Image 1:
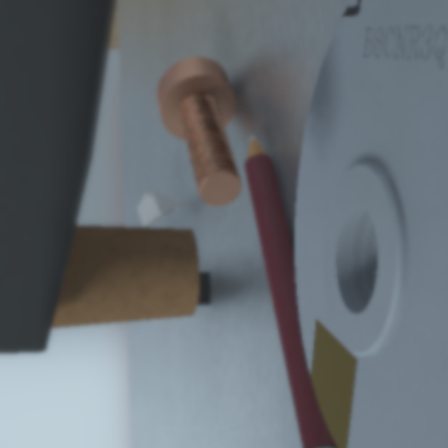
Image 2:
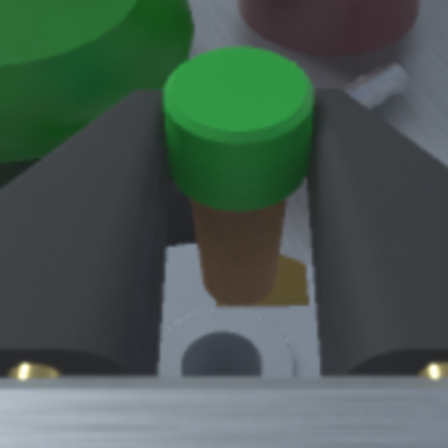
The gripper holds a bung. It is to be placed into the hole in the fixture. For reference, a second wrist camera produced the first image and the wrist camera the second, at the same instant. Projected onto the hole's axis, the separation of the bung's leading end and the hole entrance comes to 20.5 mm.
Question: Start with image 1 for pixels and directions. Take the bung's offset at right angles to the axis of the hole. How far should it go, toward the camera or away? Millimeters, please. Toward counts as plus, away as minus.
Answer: +3 mm

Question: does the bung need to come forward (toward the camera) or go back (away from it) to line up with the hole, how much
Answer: forward, 3 mm

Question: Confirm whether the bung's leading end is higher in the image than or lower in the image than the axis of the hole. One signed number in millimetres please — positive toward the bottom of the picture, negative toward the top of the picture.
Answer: 1

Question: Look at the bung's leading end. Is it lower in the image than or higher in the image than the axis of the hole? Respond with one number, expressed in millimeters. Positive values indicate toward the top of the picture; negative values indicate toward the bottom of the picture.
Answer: -1

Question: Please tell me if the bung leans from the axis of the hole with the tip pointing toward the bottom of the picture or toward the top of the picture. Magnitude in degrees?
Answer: 0.0°
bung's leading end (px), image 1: (191, 272)
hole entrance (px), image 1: (355, 259)
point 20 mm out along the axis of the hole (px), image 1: (200, 263)
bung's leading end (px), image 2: (239, 277)
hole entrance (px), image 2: (221, 365)
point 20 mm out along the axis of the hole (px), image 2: (219, 289)
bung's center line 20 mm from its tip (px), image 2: (238, 183)
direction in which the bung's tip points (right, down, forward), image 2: [0.00, 0.72, 0.69]
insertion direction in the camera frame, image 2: [0.00, 0.72, 0.69]
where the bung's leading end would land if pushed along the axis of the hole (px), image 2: (239, 355)
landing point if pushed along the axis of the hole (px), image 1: (345, 268)
